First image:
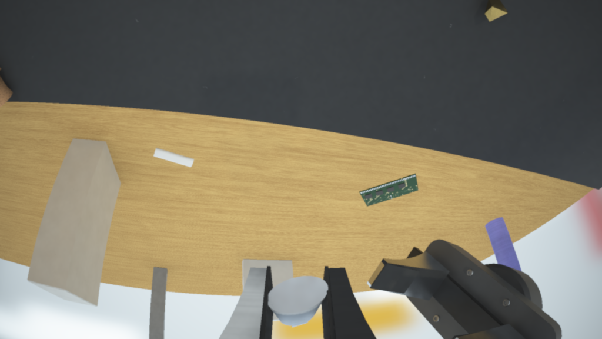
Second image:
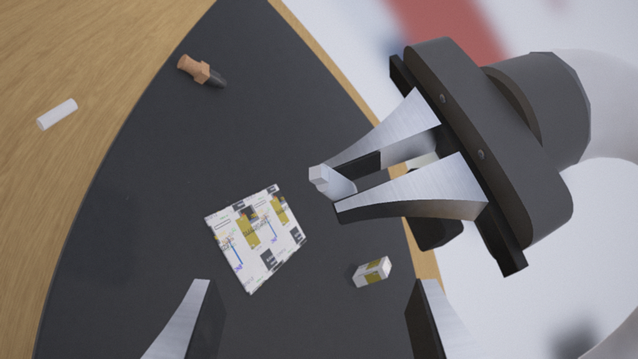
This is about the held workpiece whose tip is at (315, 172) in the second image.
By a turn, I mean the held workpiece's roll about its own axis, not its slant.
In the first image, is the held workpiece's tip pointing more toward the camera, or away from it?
away

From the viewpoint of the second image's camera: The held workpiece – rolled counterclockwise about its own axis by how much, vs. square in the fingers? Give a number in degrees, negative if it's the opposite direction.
-17.3

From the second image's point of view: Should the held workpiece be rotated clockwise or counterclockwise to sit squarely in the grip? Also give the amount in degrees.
17.3 degrees counterclockwise

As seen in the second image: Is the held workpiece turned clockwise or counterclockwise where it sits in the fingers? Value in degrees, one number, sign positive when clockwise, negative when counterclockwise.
+17.3

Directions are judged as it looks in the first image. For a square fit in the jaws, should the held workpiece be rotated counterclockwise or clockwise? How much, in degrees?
17.3 degrees clockwise
